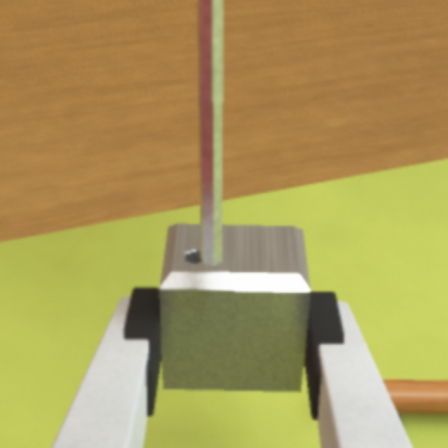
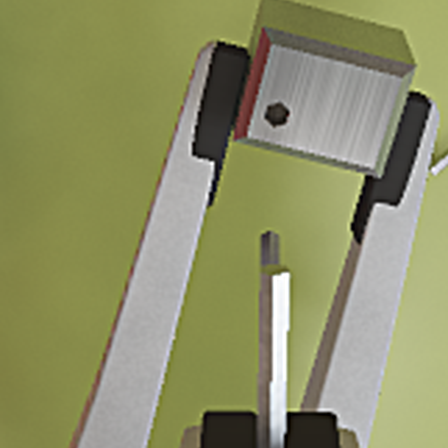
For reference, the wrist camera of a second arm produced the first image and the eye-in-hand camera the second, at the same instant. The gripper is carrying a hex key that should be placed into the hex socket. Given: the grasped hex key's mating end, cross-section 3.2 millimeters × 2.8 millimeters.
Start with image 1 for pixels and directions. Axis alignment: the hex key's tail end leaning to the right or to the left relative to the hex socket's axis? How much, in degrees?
1° left

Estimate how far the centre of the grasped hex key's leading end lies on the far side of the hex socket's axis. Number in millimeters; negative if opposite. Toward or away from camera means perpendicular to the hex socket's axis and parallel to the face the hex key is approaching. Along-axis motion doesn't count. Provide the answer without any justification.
-16.1

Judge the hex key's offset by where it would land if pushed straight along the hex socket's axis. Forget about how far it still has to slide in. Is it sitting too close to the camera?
Yes

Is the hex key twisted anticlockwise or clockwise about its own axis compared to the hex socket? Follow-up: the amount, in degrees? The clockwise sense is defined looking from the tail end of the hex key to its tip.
Unclear from this view: probably between 14° clockwise and 18° anticlockwise. I'd look again from closer, or from another side.

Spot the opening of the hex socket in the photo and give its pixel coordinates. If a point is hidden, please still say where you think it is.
(195, 256)

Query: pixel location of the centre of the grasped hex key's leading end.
(211, 260)

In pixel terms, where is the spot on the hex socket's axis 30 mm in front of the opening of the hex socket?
(195, 85)

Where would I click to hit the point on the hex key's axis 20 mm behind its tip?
(210, 130)

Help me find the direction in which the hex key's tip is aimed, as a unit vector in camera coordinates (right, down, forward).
[-0.01, 0.85, 0.53]

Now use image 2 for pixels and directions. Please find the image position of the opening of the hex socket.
(276, 114)

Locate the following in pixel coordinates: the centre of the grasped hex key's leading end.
(269, 239)

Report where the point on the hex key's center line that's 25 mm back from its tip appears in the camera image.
(269, 308)

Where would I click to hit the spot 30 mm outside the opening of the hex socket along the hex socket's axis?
(280, 183)

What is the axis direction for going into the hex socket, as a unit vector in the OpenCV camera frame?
[0.00, -0.45, 0.90]

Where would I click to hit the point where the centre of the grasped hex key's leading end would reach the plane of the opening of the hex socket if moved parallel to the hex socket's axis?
(269, 214)

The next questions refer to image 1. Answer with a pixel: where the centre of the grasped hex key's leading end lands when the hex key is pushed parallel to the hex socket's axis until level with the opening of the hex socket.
(210, 317)

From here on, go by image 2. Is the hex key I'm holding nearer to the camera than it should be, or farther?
It's farther than it should be.
